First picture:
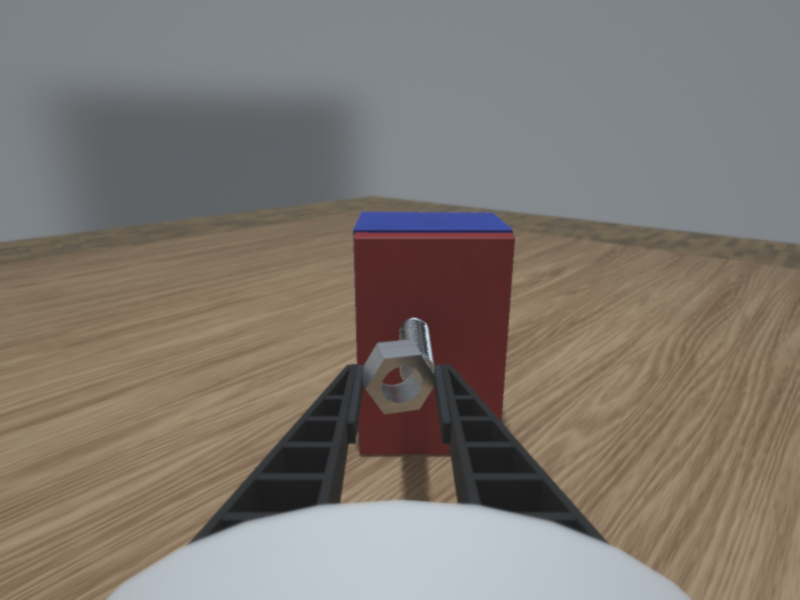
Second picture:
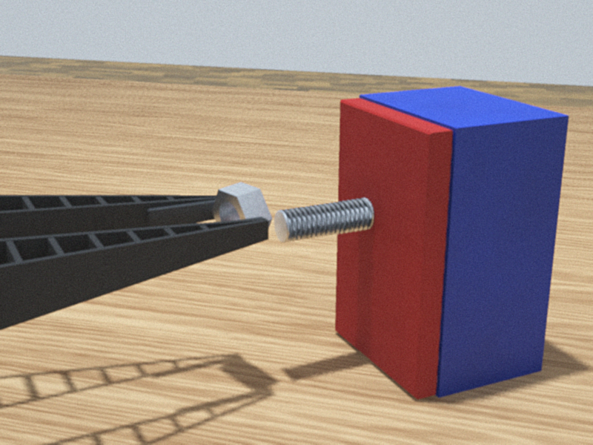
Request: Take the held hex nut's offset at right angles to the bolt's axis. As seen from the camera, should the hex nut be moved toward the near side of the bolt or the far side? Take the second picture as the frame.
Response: near
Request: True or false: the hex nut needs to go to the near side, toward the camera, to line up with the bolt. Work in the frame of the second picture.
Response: True
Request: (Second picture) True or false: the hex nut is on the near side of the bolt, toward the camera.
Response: False
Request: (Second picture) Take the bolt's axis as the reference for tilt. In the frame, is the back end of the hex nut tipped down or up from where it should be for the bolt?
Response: down
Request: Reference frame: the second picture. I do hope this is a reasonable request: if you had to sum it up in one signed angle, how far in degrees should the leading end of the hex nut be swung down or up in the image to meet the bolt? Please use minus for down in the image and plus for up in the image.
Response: -9°
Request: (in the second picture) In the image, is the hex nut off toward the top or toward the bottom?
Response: Top
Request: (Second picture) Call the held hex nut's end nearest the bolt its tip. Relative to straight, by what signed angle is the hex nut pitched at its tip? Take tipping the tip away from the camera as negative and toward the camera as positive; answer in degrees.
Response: -11°
